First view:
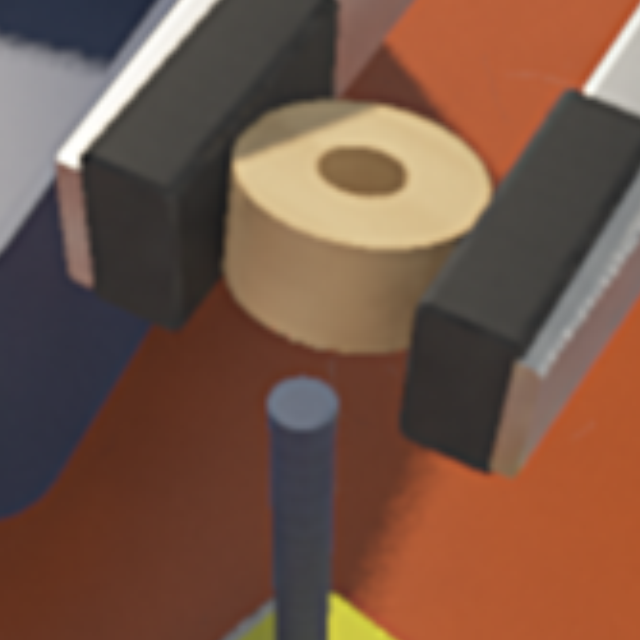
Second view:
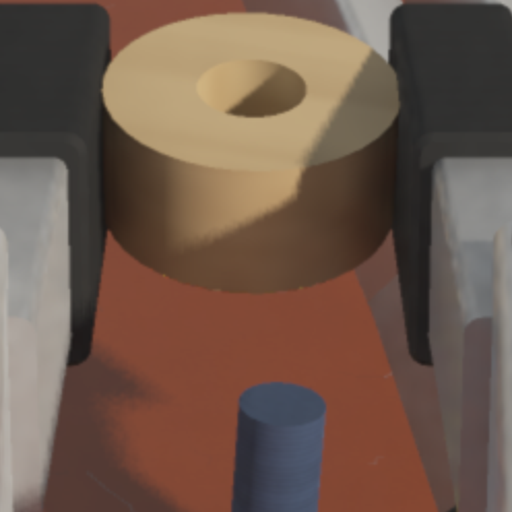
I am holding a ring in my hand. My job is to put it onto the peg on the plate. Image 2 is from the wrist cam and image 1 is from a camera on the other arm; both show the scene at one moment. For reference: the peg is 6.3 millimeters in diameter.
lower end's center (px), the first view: [345, 278]
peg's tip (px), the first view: [302, 403]
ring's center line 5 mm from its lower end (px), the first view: [354, 226]
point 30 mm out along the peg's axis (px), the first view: [303, 126]
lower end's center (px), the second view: [248, 209]
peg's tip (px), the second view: [282, 403]
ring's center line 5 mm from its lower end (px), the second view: [250, 149]
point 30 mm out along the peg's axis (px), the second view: [312, 15]
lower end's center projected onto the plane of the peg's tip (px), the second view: [234, 408]
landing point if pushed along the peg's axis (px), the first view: [341, 409]
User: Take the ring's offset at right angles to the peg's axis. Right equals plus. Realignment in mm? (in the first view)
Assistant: -4 mm
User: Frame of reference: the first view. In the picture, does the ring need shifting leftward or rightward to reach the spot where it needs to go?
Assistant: It needs shifting leftward.
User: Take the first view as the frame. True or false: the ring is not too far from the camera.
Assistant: True
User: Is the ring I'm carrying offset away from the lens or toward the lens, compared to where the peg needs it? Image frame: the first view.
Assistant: It's offset toward the lens.
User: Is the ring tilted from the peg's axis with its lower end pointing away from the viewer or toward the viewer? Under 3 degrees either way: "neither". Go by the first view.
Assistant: toward
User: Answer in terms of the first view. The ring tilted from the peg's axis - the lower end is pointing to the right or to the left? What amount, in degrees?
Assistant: 6 degrees left
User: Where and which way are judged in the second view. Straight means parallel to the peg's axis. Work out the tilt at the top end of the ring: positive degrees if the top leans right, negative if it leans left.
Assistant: -2°
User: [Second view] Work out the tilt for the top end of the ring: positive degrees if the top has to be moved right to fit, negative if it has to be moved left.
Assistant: +2°
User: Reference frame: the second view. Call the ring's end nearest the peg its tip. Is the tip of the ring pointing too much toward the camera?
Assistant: No
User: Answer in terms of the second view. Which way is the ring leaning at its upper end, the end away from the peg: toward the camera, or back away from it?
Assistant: Toward the camera
